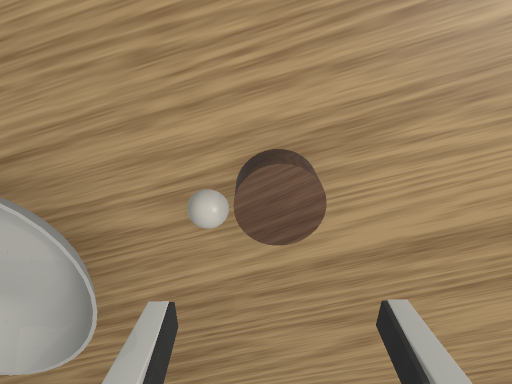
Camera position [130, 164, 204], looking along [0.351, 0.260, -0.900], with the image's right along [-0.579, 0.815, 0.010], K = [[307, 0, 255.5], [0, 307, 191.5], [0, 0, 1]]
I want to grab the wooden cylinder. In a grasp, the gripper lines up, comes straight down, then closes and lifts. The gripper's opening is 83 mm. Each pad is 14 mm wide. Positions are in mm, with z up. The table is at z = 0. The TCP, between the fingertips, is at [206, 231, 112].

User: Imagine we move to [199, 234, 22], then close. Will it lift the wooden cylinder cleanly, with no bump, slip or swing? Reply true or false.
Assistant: true
